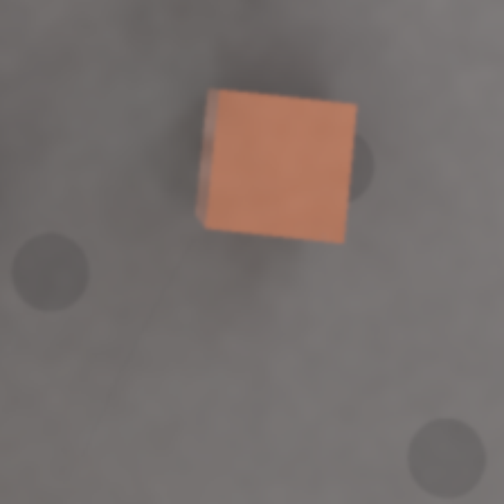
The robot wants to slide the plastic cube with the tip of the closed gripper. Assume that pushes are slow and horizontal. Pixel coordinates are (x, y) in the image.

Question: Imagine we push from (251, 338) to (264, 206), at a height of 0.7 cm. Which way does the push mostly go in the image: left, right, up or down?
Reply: up

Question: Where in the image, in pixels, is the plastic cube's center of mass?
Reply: (272, 162)

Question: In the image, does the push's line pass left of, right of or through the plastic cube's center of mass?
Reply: Through it

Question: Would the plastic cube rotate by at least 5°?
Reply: No.
